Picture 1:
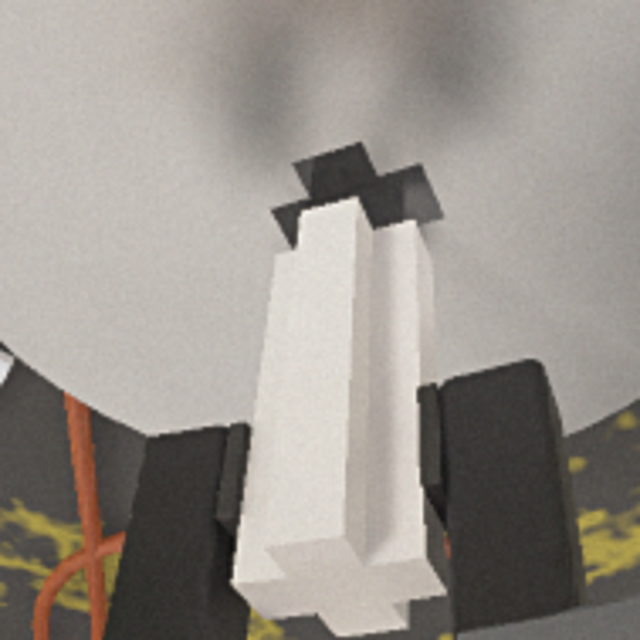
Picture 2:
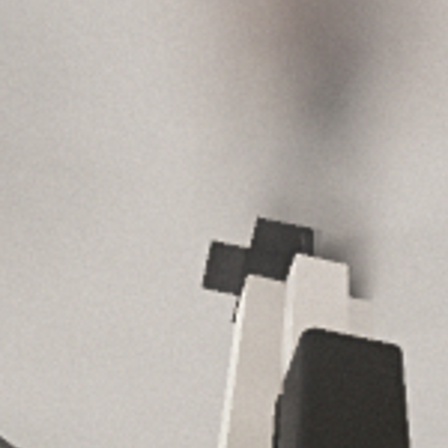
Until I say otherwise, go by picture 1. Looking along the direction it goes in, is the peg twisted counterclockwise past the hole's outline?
No.
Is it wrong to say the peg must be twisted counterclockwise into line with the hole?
No
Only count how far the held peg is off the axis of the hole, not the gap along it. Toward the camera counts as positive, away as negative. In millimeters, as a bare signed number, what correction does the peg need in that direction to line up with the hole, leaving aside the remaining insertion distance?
6.5
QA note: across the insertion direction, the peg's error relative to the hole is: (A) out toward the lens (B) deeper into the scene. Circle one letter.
B
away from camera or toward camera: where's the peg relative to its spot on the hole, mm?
away from camera, 6.5 mm
